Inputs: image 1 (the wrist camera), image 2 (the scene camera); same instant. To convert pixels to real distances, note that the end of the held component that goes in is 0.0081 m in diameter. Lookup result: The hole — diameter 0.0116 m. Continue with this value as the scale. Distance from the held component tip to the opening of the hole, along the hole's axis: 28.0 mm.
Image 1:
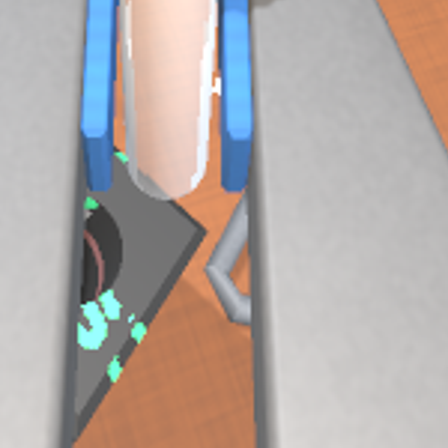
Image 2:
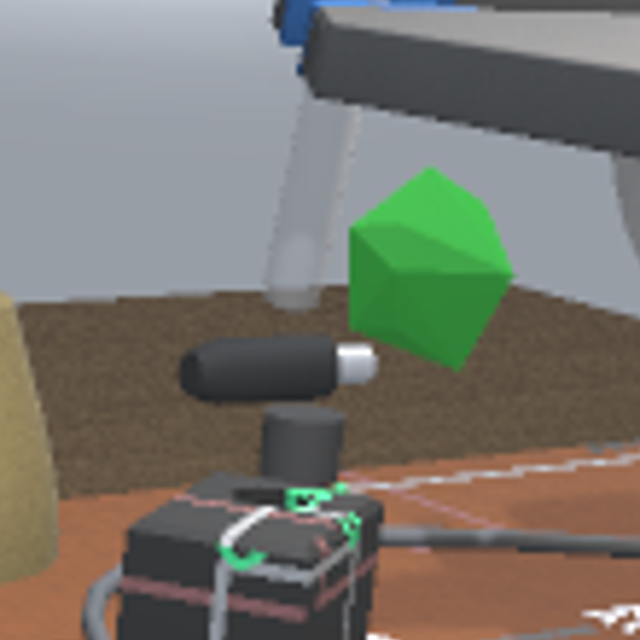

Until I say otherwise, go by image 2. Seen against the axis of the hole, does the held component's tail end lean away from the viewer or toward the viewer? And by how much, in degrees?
toward, 17.5°
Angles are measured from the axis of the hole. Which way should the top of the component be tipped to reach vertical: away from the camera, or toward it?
away
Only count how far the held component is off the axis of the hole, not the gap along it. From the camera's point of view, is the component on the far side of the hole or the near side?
The far side
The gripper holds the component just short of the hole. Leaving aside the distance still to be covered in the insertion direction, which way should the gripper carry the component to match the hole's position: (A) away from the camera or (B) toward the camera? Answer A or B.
B
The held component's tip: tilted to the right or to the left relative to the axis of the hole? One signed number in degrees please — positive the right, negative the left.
-5.2
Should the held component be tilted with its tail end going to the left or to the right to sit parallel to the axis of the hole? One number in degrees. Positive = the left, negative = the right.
+5.2
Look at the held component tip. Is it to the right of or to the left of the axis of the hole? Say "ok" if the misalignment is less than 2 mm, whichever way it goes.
ok
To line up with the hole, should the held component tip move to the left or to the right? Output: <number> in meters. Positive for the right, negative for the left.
+0.0007
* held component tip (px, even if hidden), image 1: (166, 160)
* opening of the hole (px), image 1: (74, 248)
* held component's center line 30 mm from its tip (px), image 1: (167, 19)
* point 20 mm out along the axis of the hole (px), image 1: (125, 187)
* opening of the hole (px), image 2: (271, 497)
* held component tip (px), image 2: (289, 298)
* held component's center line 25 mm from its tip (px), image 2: (325, 133)
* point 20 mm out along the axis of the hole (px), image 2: (287, 358)
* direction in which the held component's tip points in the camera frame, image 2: [-0.11, 0.75, 0.65]
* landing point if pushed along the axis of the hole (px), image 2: (266, 494)
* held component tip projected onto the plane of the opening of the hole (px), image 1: (90, 249)
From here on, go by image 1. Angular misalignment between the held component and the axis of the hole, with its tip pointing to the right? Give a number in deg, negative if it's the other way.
+18.2
